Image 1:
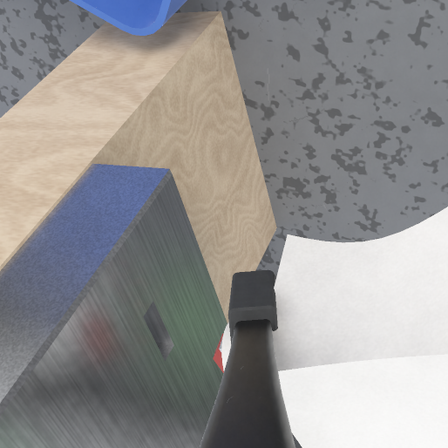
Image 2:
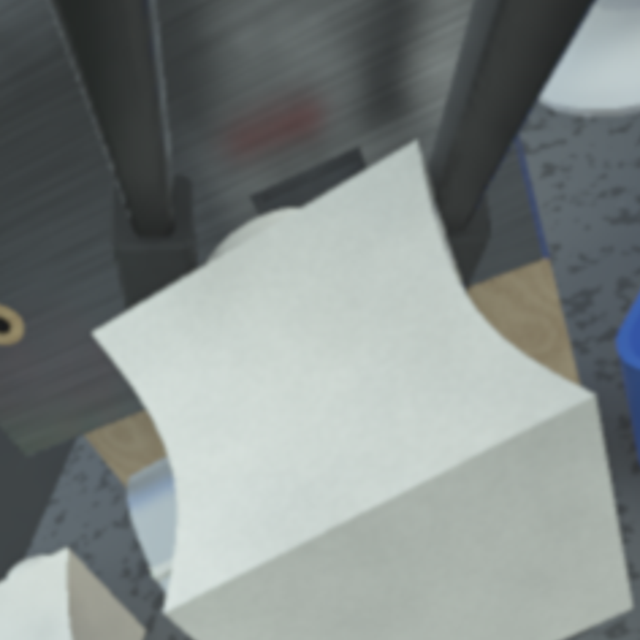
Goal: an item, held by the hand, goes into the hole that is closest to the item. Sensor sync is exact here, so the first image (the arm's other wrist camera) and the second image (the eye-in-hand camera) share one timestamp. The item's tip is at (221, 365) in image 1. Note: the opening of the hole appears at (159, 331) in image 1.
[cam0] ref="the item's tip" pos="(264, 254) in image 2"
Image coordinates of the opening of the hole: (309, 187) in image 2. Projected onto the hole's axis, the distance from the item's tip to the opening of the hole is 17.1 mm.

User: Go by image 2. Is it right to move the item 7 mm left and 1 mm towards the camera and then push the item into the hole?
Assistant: Not yet. That move goes the wrong way. Tilt the item's rear end 16 deg left and 4 deg towards the camera, pivoting on its tip. Shift the item 7 mm right and 1 mm towards the camera. Then guide it straight in.
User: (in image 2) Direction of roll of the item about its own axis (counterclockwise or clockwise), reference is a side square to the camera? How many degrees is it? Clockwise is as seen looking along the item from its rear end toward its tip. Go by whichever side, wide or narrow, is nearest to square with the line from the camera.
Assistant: 3 deg counterclockwise
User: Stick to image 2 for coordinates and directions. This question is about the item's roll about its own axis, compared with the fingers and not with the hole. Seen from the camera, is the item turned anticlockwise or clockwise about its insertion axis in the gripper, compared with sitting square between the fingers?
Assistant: Anticlockwise
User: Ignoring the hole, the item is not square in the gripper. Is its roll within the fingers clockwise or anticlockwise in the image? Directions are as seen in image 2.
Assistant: Anticlockwise
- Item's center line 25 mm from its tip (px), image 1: (312, 354)
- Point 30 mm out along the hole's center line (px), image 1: (265, 351)
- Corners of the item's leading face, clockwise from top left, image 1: (215, 351), (229, 371), (227, 378), (212, 358)
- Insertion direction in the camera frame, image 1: [-0.91, -0.08, 0.40]
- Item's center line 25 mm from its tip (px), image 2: (316, 366)
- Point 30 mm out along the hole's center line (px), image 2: (314, 300)
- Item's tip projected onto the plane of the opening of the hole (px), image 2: (265, 193)
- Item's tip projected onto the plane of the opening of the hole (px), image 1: (163, 353)
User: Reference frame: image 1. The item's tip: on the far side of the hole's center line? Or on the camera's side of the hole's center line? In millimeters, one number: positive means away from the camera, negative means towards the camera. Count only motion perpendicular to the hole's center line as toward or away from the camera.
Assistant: 4
